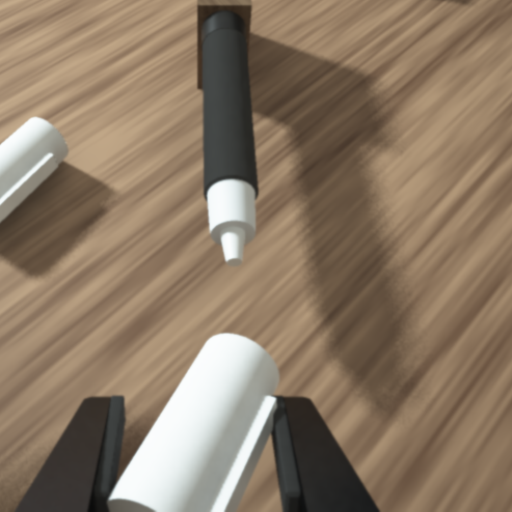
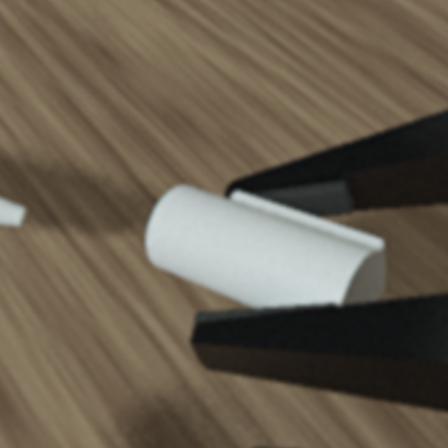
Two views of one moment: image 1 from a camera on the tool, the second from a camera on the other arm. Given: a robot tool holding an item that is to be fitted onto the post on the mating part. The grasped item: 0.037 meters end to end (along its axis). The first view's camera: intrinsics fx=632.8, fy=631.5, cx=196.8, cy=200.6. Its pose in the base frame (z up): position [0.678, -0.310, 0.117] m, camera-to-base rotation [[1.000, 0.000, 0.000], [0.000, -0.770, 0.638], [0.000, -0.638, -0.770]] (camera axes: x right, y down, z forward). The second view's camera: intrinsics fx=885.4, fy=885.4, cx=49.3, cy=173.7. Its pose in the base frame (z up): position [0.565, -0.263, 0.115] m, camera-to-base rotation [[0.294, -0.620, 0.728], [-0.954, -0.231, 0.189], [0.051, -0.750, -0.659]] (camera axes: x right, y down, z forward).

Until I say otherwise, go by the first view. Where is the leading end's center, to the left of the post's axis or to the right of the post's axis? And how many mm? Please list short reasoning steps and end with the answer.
Leading end at [241, 364], post at [234, 262]
Gap along the axis ≈ 29.3 mm
Pushed straight on, it lands at [235, 243]
Its miss has a component of 2.1 px to the right
Scale that way ≈ 4.34 px/mm
Offset = 2.1 / 4.34 = 0.5 mm
Answer: 0.5 mm right
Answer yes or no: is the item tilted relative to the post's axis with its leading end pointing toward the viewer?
no
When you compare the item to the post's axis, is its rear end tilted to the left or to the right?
left
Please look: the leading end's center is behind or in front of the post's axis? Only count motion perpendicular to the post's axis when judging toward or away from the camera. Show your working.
The first view: leading end at [241, 364], post at [234, 262]
The second view: leading end at [173, 226], post at [22, 217]
Let g be the gap along the axis, d the offset away from the first view's camera, and s the offset to the right in the first view
s ≈ 0.5 mm
In the first view it looks 20.1 mm out along the axis: 0.83 g + 0.56 d = 20.1
In the second view it looks -5.3 mm across the axis (down is positive): 0.65 d - 0.76 s = -5.3
Solving: g = 29.3 mm, d = -7.6 mm
Answer: in front
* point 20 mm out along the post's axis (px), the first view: [237, 339]
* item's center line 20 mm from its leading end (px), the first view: [197, 444]
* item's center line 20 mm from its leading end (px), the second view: [266, 261]
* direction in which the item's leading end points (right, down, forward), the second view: [-0.71, -0.27, 0.65]
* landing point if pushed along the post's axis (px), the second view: [23, 189]
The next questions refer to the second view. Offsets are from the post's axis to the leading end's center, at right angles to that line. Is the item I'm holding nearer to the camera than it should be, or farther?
It's nearer than it should be.
